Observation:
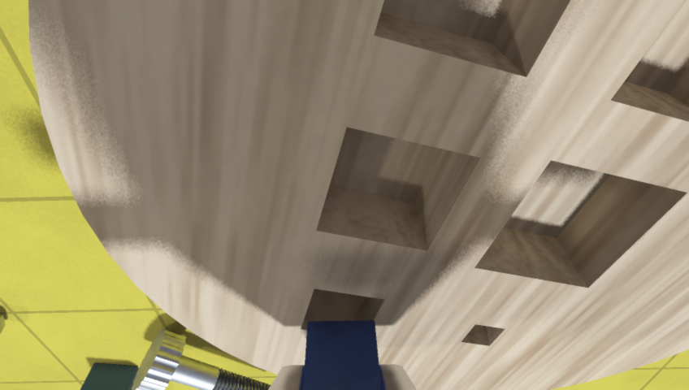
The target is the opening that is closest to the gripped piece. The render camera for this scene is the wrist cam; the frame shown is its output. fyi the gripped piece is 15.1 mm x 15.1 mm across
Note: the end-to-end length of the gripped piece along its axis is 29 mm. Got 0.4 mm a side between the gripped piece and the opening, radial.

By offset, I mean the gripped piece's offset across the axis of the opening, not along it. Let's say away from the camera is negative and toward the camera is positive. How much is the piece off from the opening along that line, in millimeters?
-6.9 mm

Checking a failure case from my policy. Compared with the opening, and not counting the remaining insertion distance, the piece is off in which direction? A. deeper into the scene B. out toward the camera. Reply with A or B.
A

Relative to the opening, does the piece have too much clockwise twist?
No.

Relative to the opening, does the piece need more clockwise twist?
Yes.

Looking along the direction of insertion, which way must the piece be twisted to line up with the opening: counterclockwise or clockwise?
clockwise

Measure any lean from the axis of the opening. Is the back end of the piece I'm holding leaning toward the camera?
Yes.

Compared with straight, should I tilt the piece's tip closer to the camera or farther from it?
Closer to the camera.
